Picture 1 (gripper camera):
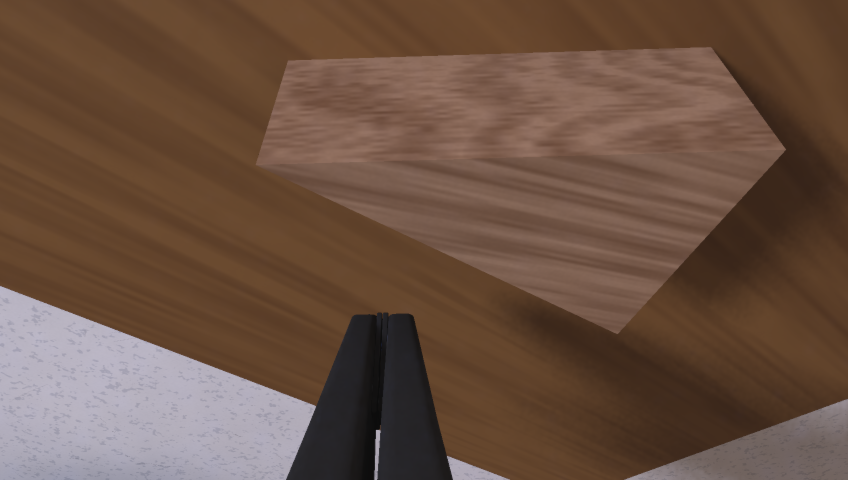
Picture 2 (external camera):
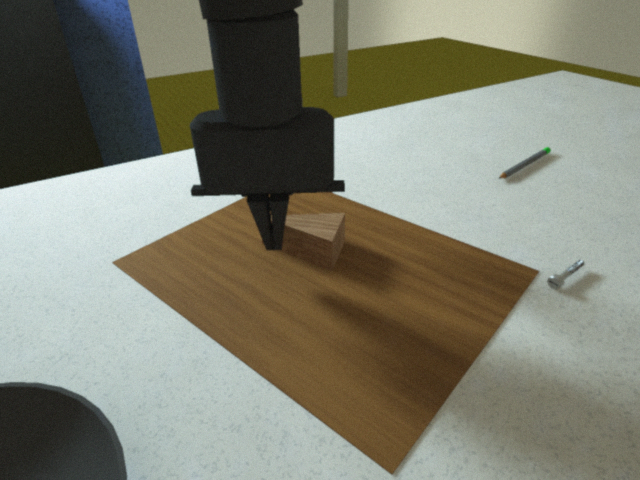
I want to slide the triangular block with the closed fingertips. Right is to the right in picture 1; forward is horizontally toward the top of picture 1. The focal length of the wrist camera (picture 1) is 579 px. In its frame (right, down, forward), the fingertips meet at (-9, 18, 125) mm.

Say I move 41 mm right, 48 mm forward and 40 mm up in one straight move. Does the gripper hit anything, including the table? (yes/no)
no

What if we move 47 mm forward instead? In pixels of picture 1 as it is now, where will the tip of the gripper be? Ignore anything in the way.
(368, 142)

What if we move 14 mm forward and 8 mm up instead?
(378, 315)

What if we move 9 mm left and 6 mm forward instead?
(340, 305)

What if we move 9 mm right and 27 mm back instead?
(423, 387)

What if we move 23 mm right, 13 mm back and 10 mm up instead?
(490, 394)

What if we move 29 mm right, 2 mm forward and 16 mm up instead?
(527, 382)

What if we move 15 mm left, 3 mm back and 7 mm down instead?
(318, 305)

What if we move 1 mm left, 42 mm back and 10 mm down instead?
(390, 383)
